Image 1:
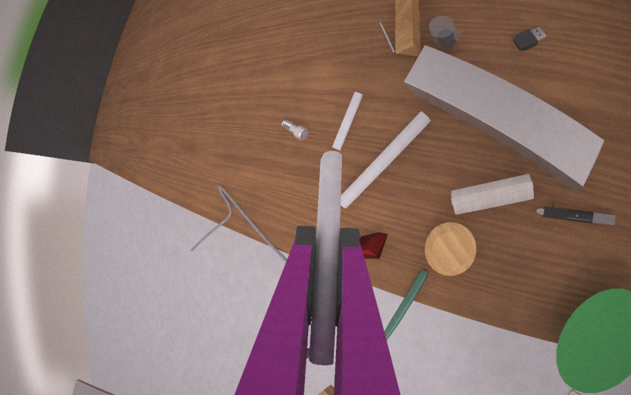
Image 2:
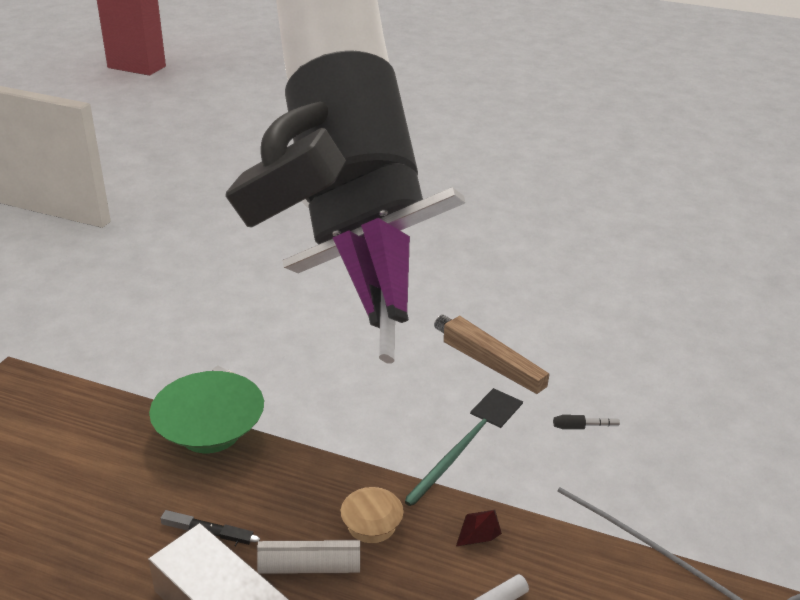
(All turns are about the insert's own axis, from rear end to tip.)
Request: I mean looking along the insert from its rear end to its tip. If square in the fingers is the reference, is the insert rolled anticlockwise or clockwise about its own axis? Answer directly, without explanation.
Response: clockwise
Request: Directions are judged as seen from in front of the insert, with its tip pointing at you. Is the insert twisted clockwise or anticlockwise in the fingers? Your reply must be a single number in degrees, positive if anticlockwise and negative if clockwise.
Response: 14
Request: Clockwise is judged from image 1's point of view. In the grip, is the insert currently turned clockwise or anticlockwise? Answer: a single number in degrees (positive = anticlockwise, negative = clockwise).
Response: -14
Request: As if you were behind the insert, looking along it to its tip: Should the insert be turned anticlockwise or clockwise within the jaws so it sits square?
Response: anticlockwise
